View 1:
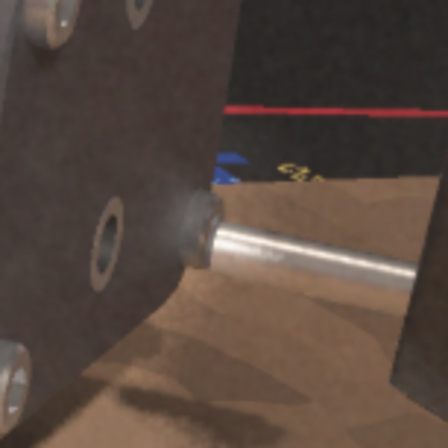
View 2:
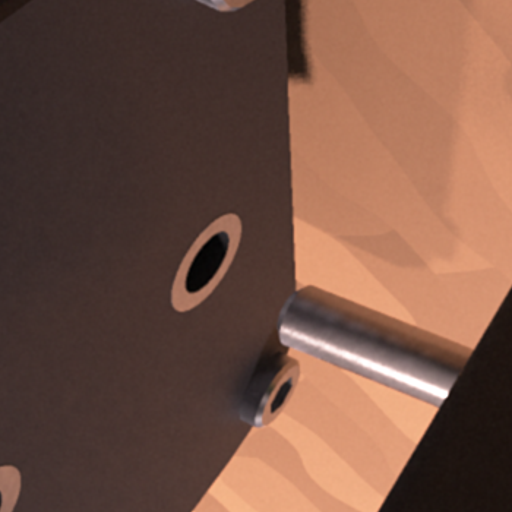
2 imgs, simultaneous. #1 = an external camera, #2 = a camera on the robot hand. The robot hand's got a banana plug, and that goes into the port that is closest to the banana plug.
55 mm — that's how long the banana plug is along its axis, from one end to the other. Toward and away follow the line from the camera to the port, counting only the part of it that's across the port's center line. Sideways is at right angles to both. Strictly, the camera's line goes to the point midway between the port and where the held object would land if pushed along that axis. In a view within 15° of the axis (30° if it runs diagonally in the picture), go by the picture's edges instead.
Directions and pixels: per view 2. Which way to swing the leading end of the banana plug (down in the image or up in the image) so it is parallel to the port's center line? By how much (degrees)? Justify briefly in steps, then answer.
Leading end at (290, 311)
10 mm back along its center line: (430, 368)
If it were straight, that would be at (427, 379)
The difference has a component of 11.9 px up in the image
At about 16.89 px/mm, that's 11.9 / 16.89 = 0.7 mm
Its back end leans asin(0.7 / 10) = 4° that way, so its leading end points down in the image
Answer: up, 4°
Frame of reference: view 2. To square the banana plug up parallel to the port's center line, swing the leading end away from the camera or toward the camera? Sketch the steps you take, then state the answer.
Leading end at (290, 311)
10 mm back along its center line: (430, 368)
If it were straight, that would be at (427, 379)
The difference has a component of 2.2 px toward the camera
At about 3.01 px/mm, that's 2.2 / 3.01 = 0.7 mm
Its back end leans asin(0.7 / 10) = 4° that way, so its leading end points away from the camera
Answer: toward
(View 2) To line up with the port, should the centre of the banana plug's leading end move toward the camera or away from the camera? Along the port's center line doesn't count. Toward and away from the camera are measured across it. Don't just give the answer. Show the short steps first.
View 2: leading end at (290, 311), port at (207, 261)
View 1: leading end at (208, 245), port at (106, 244)
Let g be the gap along the axis, d the offset away from view 2's camera, and s the offset downward in view 2
s ≈ 0.5 mm
In view 2 it looks 6.0 mm out along the axis: 0.92 g + 0.39 d = 6.0
In view 1 it looks -1.4 mm across the axis (down is positive): 0.68 d - 0.73 s = -1.4
Solving: g = 7.2 mm, d = -1.5 mm
Answer: away
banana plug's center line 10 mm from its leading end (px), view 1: (344, 275)
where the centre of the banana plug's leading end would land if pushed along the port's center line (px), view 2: (194, 263)
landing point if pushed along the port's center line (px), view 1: (114, 225)
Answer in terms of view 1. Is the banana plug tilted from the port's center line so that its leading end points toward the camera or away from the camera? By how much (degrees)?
toward, 6°
